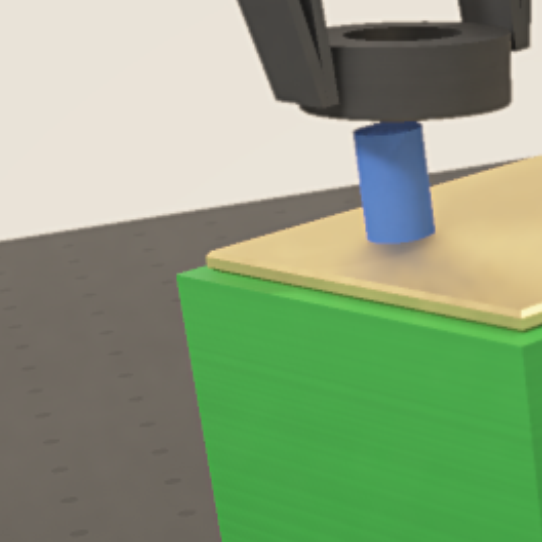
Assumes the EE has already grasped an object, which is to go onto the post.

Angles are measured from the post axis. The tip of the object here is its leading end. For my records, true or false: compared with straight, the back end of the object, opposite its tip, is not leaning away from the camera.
False
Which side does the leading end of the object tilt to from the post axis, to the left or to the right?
Left
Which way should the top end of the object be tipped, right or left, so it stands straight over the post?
It should be tipped left.
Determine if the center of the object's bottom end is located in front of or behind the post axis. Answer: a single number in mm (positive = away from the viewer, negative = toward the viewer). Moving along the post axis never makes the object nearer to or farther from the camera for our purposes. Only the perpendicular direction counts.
-5.1
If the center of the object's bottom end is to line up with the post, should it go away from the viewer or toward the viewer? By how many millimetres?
5.1 mm away
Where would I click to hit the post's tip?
(387, 128)
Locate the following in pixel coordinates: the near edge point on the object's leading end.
(408, 121)
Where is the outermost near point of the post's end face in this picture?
(388, 134)
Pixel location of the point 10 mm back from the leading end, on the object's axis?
(402, 43)
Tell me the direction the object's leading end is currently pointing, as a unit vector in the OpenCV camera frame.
[0.02, 0.92, 0.39]
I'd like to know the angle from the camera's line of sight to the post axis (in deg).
79
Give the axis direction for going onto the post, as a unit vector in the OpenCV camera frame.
[0.09, 0.90, 0.42]
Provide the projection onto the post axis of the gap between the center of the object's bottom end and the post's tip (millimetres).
4.3
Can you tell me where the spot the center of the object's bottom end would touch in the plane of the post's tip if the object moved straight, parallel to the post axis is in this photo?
(409, 131)
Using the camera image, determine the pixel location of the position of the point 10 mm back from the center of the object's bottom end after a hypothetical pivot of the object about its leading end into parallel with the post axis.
(398, 43)
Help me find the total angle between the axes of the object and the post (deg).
5
